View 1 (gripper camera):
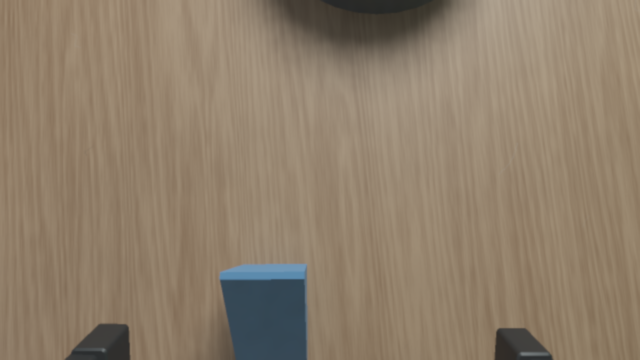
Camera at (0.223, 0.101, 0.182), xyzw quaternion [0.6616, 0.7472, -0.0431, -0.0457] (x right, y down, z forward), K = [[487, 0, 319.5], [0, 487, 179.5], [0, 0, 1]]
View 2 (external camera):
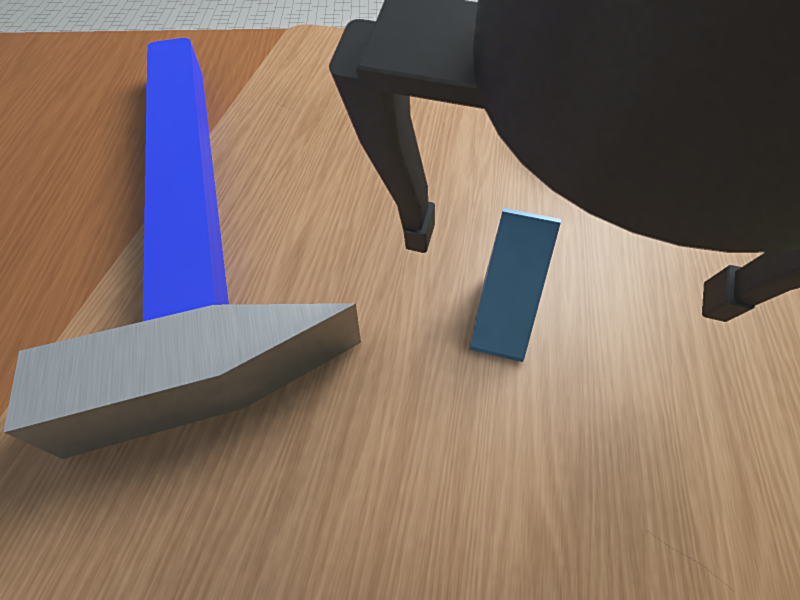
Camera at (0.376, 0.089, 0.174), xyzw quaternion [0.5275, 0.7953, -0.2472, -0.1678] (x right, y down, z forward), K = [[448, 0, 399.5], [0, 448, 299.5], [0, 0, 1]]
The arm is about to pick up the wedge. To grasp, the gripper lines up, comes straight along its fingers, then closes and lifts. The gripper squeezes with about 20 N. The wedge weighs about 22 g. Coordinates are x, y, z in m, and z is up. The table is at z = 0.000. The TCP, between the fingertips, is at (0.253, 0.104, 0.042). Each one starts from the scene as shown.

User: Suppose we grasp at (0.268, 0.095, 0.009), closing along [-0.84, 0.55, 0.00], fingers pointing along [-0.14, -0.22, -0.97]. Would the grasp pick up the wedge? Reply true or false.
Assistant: false

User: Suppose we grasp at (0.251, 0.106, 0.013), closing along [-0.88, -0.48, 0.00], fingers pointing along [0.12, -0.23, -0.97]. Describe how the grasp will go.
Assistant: A finger catches its edge, and pushes it aside.

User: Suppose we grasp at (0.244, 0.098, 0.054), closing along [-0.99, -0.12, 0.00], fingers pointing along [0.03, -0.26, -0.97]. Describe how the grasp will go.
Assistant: The fingers miss it, and close on air.

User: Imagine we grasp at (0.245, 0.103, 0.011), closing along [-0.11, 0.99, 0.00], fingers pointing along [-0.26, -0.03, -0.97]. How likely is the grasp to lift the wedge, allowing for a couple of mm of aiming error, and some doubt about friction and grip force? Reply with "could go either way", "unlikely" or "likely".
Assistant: likely

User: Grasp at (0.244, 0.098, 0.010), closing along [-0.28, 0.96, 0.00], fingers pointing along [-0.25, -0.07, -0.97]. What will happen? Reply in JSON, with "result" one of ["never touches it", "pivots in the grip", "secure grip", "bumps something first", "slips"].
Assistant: {"result": "secure grip"}

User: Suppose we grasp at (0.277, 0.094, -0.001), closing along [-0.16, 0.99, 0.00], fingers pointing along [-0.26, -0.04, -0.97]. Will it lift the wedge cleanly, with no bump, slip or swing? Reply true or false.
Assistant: false

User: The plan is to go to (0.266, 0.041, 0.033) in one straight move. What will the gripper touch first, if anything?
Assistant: Nothing

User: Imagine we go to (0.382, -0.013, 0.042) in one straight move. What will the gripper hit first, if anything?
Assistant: Nothing
